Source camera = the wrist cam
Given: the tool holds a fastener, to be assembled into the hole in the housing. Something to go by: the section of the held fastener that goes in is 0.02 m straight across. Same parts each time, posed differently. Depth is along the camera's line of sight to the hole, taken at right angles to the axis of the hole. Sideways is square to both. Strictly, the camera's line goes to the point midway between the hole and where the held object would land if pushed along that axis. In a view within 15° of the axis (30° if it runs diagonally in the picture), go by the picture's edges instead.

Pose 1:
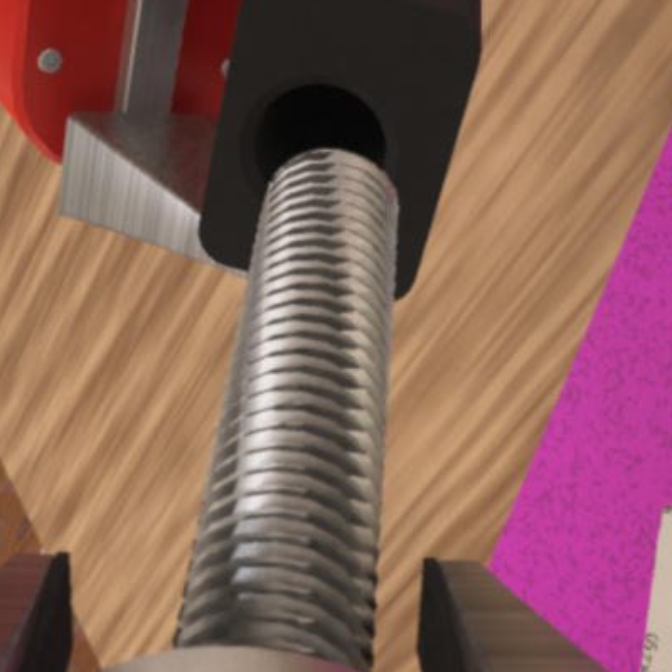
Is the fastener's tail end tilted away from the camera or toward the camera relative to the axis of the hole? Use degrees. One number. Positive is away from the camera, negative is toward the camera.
9
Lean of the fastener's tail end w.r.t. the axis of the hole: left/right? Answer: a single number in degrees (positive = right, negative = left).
5
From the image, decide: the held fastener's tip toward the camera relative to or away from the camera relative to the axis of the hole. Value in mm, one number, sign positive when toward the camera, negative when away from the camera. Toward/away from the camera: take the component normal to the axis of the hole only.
-3
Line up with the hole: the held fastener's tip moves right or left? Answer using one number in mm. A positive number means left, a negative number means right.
4
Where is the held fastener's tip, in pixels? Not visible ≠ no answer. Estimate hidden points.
[331, 203]
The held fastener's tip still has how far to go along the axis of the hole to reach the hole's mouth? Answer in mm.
11 mm

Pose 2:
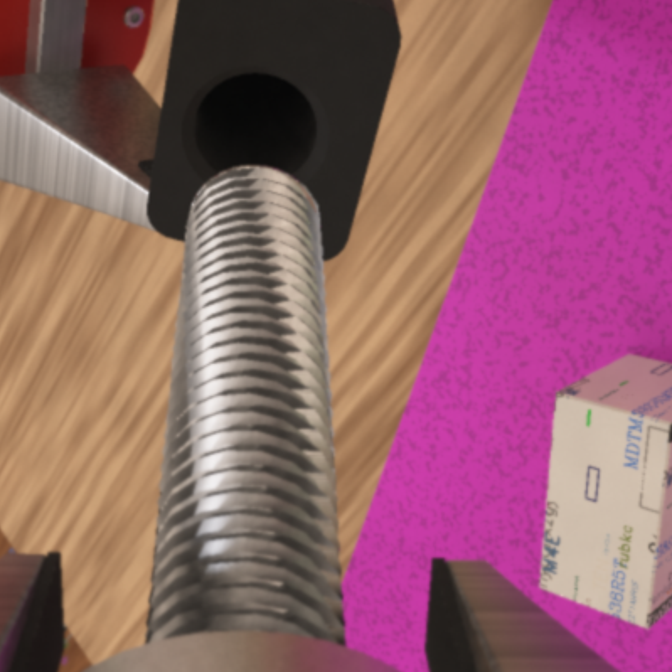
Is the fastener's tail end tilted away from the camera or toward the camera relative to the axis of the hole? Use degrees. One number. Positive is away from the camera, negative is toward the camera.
0
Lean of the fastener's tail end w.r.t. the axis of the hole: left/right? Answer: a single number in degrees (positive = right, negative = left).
0
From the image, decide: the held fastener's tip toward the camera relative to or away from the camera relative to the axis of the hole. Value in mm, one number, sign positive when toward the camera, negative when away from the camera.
0
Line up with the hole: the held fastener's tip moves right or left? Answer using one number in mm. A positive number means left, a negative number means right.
0
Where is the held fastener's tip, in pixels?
[253, 220]
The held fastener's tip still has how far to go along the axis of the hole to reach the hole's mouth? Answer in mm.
28 mm

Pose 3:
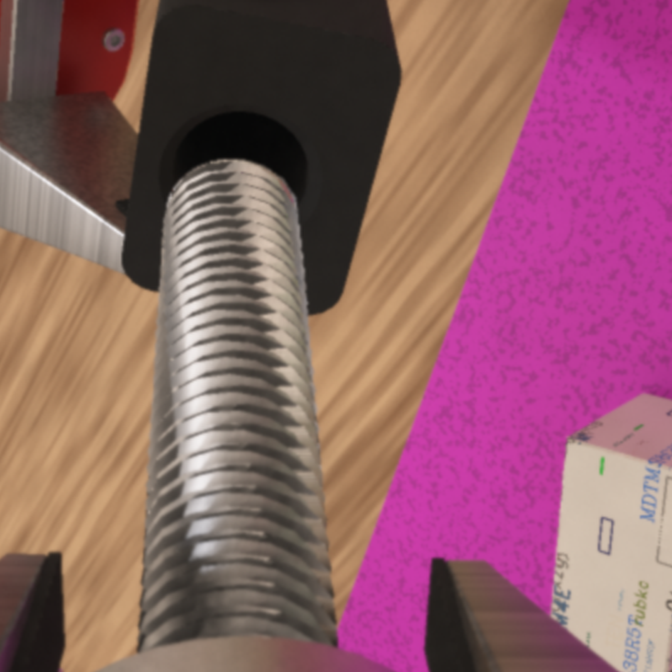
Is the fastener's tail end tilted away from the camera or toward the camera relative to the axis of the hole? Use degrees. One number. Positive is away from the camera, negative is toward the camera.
1
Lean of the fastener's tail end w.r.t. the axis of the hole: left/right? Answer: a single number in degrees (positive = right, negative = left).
2
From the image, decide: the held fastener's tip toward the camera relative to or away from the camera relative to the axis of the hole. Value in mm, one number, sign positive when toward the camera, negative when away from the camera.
-2
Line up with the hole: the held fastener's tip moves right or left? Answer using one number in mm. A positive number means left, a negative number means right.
-1
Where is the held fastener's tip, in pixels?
[231, 214]
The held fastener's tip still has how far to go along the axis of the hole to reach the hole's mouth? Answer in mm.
6 mm

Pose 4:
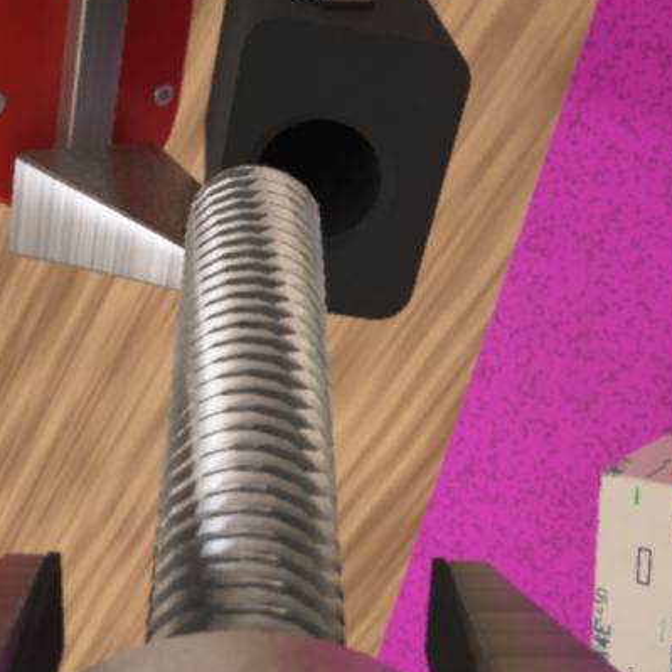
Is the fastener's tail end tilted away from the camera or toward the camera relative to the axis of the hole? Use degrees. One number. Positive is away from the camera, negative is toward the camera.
6
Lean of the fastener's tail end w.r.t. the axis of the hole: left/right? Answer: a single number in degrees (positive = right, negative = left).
-3
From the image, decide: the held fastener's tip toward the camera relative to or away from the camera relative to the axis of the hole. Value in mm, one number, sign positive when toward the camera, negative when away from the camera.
2
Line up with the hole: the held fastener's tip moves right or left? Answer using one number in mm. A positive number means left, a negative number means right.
-11
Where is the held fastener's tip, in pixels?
[253, 220]
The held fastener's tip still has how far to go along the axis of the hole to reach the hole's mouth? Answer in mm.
16 mm

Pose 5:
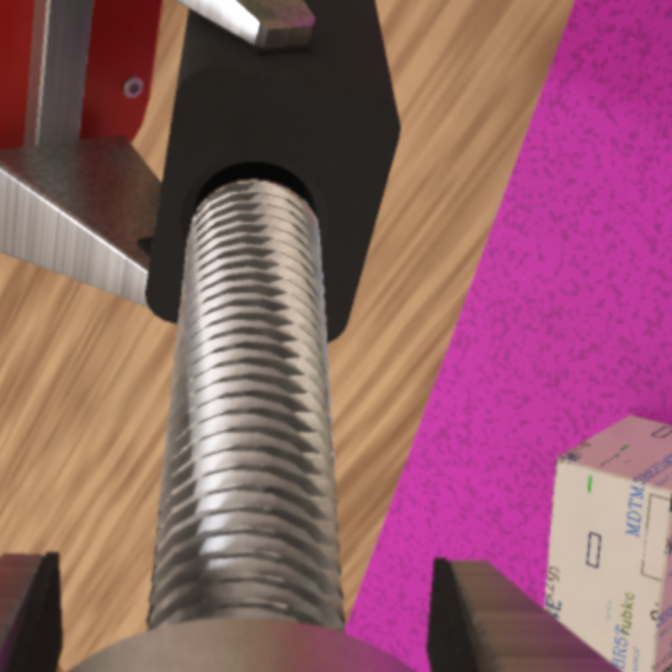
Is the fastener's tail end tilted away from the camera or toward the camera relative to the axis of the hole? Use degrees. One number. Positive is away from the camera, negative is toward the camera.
-1
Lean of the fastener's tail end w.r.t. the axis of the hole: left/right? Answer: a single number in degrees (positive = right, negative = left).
0
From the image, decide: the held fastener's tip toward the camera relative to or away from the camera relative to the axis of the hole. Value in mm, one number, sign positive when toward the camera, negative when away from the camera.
8
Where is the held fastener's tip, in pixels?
[254, 235]
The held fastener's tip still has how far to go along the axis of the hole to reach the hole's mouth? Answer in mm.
19 mm

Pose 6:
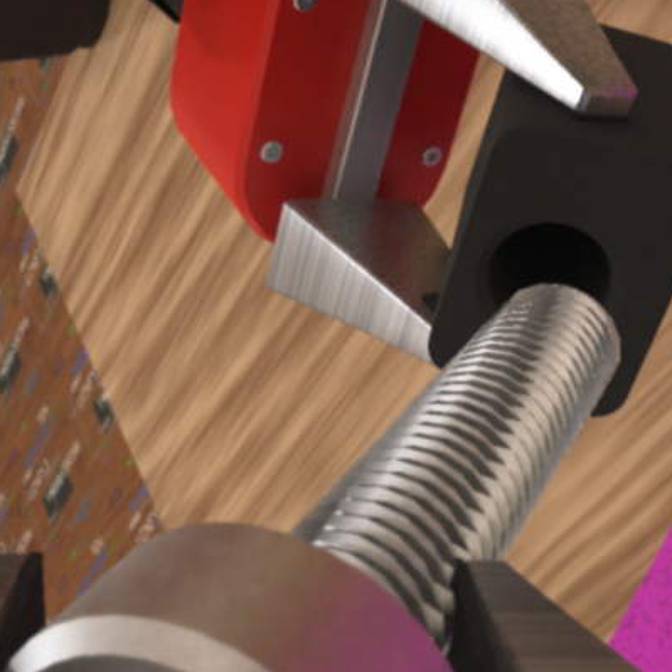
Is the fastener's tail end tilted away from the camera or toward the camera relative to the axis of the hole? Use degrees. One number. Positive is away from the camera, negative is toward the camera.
-7
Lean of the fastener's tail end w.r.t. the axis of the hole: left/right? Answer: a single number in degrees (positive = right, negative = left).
-13
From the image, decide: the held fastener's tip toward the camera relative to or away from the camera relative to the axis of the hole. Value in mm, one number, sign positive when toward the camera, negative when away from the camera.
2
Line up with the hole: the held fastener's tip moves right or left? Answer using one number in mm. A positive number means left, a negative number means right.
2
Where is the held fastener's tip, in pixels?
[555, 342]
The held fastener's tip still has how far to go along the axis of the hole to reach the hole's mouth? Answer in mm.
23 mm

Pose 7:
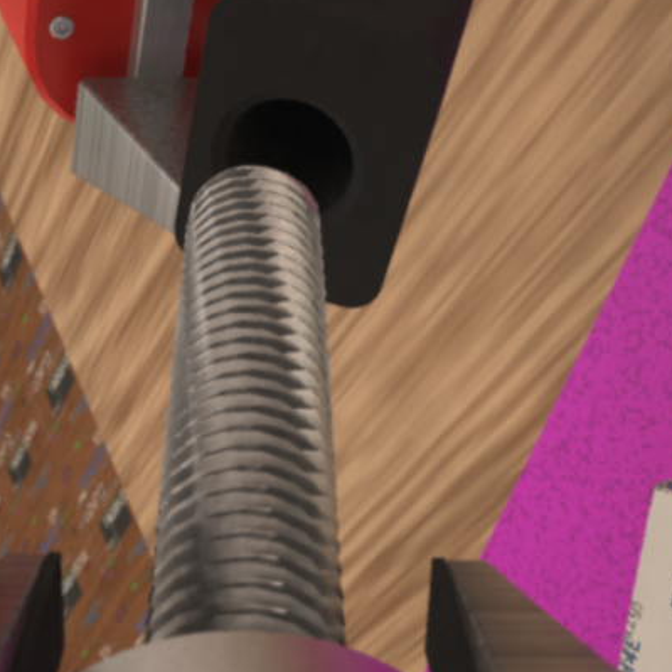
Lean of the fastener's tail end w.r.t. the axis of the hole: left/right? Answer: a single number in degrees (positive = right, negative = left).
13
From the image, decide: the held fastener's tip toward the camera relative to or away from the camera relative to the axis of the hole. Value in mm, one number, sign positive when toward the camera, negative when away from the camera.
-3
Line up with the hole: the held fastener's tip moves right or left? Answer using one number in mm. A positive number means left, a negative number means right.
0
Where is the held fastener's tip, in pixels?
[253, 220]
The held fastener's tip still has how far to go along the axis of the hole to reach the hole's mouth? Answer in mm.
14 mm

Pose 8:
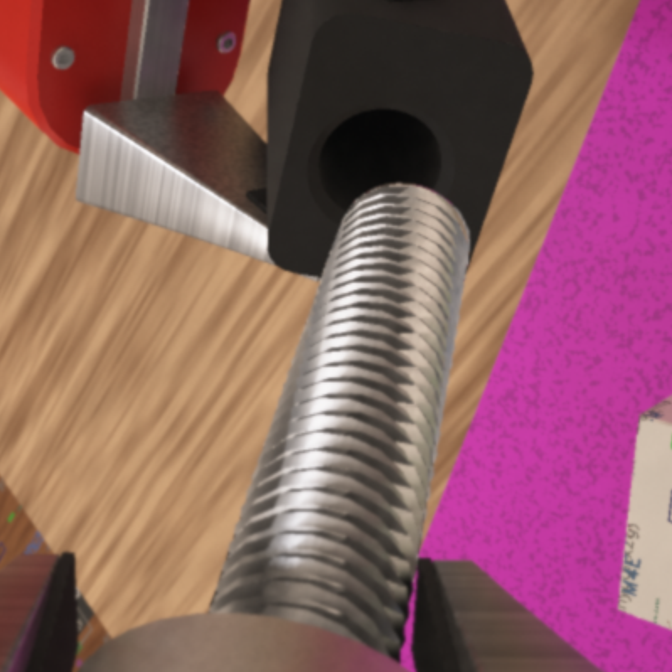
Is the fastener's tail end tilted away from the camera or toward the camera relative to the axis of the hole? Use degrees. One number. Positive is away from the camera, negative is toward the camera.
-4
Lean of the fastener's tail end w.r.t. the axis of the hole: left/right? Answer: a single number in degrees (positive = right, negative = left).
-12
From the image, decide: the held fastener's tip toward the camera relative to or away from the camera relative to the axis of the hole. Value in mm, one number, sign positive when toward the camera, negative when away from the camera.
2
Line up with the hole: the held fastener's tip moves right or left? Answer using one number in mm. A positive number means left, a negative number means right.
2
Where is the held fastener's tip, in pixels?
[404, 239]
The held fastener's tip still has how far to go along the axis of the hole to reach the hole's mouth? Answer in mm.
25 mm
